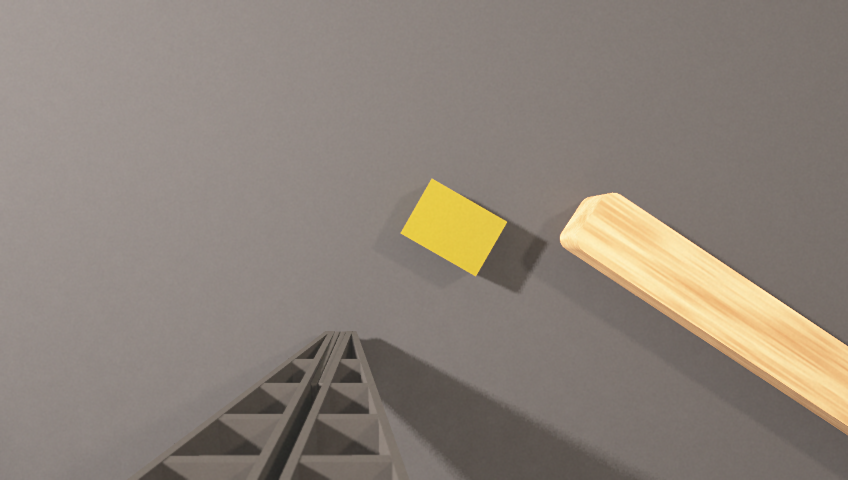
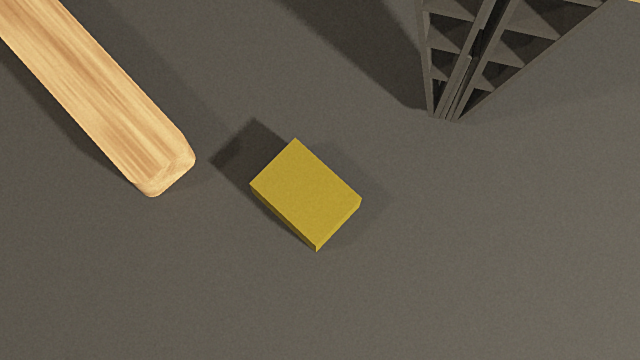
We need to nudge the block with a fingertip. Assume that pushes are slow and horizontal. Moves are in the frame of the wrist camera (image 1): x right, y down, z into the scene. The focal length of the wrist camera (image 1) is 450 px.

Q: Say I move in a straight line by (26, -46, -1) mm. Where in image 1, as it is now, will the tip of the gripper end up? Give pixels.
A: (412, 218)

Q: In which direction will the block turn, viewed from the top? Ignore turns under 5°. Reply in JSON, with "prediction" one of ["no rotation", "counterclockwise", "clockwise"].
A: {"prediction": "clockwise"}

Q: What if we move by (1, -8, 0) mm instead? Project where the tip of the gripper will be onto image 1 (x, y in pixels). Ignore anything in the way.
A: (344, 322)
